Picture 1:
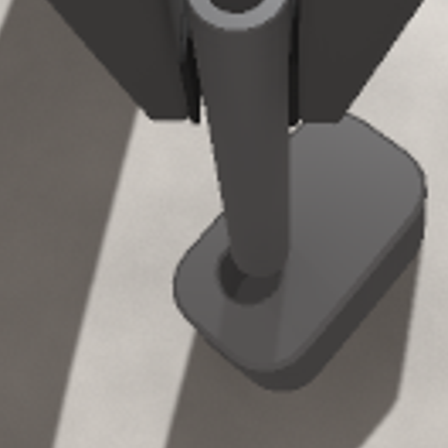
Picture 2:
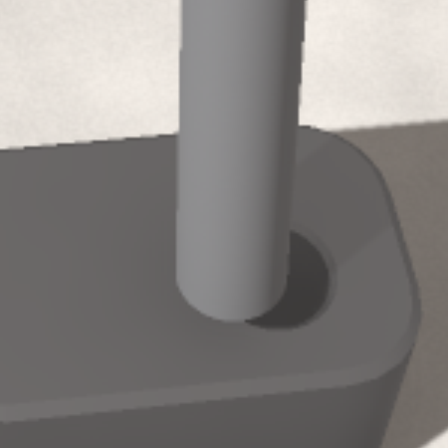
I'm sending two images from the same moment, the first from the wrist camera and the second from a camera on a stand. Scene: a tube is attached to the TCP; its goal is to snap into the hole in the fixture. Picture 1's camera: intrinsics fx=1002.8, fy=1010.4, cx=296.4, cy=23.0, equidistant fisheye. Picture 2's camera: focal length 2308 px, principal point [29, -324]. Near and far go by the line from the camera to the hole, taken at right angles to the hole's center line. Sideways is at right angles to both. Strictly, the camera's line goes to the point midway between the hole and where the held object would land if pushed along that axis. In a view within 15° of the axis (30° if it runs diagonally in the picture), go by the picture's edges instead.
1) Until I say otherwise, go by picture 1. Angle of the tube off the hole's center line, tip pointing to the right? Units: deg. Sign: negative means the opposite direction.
-5.7

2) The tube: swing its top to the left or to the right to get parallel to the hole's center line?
Left

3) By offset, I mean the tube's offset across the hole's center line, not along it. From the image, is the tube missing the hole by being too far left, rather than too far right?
No

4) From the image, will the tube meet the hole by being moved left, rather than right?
Yes

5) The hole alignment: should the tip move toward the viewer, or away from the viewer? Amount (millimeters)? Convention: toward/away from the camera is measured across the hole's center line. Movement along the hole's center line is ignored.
3.0 mm toward

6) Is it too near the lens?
No
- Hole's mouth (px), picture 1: [248, 272]
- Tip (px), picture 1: [260, 249]
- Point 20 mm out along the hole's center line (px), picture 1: [235, 247]
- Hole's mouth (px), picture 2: [272, 271]
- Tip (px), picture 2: [231, 273]
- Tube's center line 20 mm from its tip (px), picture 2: [236, 169]
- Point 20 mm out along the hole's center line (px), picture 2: [294, 178]
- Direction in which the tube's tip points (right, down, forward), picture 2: [0.03, 0.76, 0.65]
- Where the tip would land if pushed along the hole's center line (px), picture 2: [229, 282]
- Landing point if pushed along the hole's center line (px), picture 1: [261, 251]

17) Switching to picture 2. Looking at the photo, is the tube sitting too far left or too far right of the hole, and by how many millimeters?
Too far left, 4.7 mm

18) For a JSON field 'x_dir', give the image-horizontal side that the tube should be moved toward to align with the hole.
right
